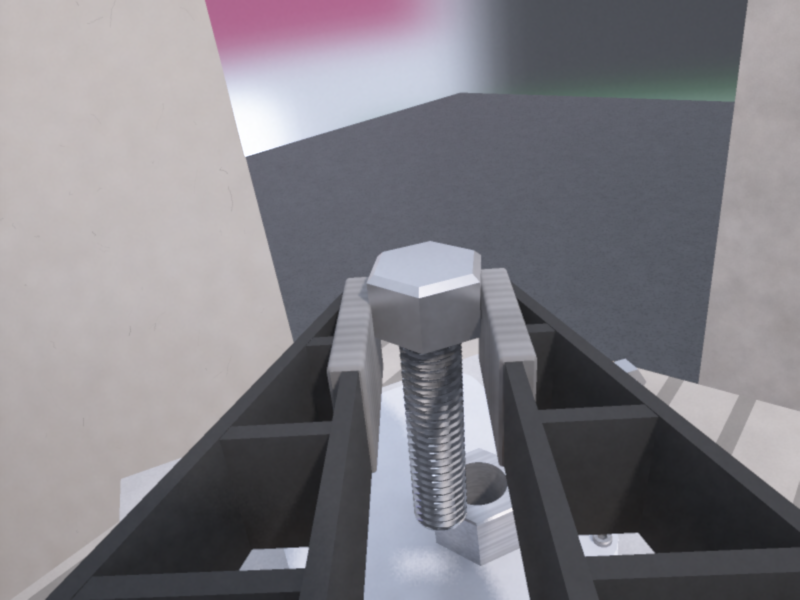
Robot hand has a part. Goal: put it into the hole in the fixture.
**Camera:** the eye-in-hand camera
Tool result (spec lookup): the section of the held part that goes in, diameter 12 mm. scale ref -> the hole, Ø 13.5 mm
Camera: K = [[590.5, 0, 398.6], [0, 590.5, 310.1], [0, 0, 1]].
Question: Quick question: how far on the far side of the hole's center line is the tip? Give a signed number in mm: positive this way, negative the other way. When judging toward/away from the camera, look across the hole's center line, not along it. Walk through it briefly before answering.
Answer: Tip at (440, 511), hole at (477, 482)
Gap along the axis ≈ 0.5 mm
Pushed straight in, it lands at (440, 512)
Its miss has a component of 26.3 px toward the camera
Scale that way ≈ 3.38 px/mm
Offset = 26.3 / 3.38 = 7.8 mm
So: -7.8

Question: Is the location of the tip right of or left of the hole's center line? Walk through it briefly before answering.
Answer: Tip at (440, 511), hole at (477, 482)
Gap along the axis ≈ 0.5 mm
Pushed straight in, it lands at (440, 512)
Its miss has a component of 40.4 px left
Scale that way ≈ 4.45 px/mm
Offset = 40.4 / 4.45 = 9.1 mm
So: left

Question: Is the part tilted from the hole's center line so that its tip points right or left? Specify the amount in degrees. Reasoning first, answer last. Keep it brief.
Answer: Tip at (440, 511)
50 mm back along its center line: (428, 312)
If it were straight, that would be at (412, 313)
The difference has a component of 16.0 px right
At about 5.58 px/mm, that's 16.0 / 5.58 = 2.9 mm
Its top leans asin(2.9 / 50) = 3° that way, so its tip points left
So: 3 deg left

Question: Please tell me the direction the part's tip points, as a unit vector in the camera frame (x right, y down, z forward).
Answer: [0.08, 0.87, 0.48]
